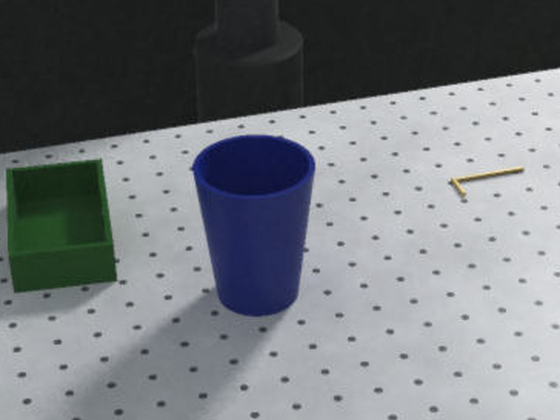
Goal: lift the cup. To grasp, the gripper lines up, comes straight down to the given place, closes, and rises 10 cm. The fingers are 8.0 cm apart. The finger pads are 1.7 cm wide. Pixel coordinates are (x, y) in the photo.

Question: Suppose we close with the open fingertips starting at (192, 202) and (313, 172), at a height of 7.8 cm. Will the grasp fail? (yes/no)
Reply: no
